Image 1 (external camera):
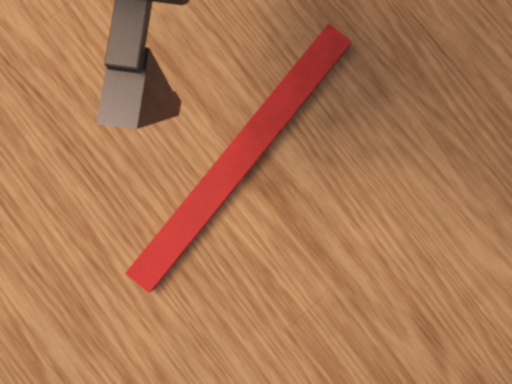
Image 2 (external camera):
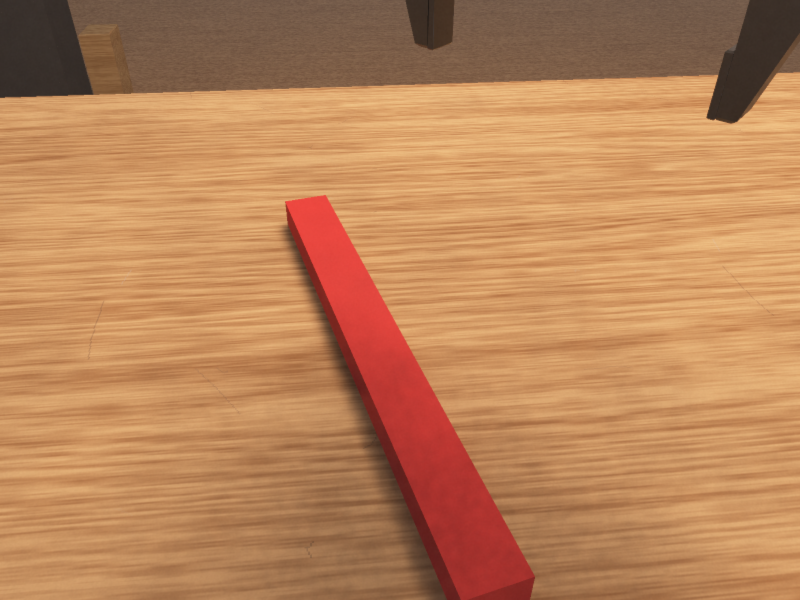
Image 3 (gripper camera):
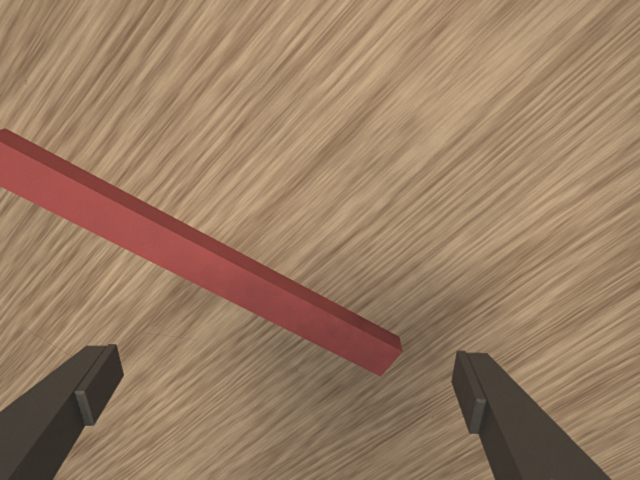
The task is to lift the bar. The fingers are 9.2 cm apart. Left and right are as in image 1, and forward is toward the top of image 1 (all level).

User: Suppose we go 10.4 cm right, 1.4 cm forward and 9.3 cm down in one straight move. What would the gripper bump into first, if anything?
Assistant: Nothing
